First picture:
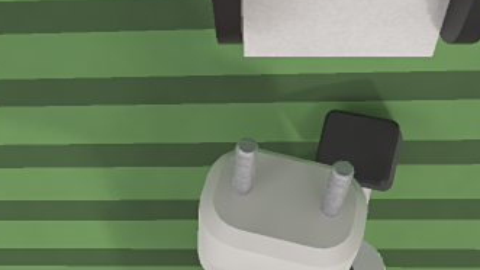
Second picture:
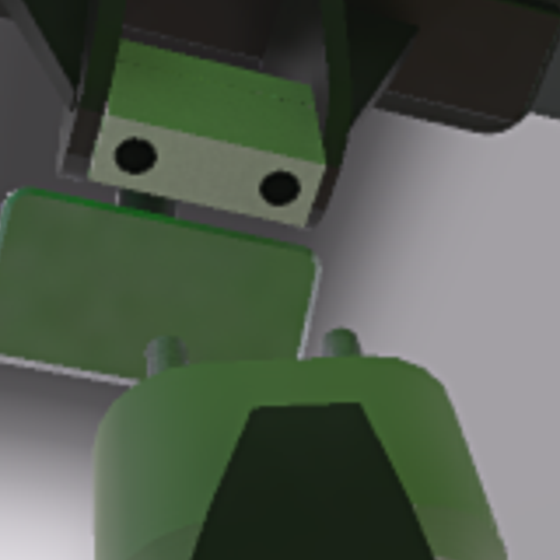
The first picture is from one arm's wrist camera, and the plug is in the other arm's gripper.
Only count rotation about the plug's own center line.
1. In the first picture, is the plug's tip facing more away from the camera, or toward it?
toward

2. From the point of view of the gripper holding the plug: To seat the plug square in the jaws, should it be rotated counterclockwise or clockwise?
counterclockwise

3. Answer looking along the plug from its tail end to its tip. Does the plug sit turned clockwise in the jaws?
yes

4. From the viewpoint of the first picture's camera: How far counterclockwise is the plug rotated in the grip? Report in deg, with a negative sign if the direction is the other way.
5.5

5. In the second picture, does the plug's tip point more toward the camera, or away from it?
away
